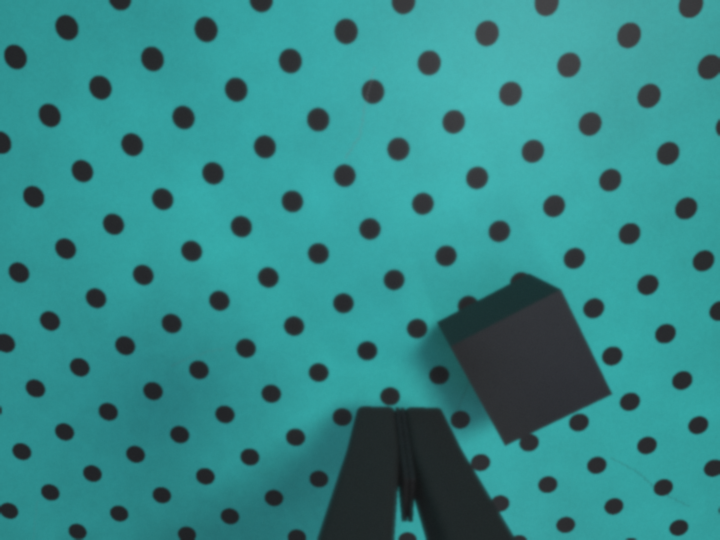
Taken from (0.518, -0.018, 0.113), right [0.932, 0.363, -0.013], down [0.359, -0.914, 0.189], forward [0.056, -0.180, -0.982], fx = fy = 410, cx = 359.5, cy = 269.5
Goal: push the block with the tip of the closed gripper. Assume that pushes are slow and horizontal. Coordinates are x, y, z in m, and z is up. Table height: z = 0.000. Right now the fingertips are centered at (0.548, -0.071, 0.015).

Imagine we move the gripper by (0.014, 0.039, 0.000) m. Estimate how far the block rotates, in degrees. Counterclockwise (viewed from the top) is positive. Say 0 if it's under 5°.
-46
